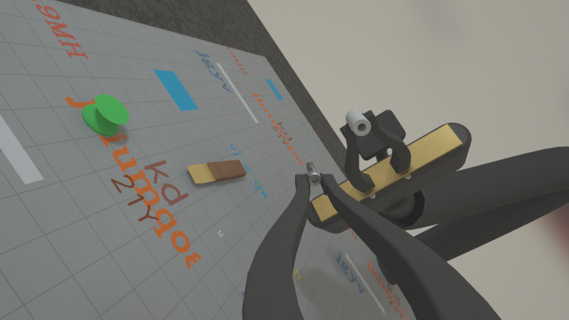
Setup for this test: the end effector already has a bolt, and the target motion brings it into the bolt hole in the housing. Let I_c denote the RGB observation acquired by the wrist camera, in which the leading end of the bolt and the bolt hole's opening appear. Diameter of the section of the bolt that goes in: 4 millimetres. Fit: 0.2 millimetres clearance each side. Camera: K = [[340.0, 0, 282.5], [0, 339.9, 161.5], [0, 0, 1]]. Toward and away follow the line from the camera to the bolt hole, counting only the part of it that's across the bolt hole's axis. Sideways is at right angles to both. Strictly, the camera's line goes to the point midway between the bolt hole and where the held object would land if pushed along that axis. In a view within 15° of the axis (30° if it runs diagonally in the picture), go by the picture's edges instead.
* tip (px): [309, 165]
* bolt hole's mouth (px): [361, 127]
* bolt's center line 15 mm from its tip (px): [312, 173]
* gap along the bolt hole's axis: 4 mm
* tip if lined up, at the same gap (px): [363, 129]
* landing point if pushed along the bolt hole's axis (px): [309, 162]

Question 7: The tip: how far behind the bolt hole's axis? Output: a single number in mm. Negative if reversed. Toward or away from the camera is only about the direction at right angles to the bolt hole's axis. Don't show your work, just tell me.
6

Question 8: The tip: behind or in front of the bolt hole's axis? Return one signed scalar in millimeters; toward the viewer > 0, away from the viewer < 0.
-6

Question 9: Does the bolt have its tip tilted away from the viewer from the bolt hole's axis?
yes

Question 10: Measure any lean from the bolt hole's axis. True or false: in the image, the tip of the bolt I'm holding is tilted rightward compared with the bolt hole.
False

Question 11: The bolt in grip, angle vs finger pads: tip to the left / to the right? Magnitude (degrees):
0 deg
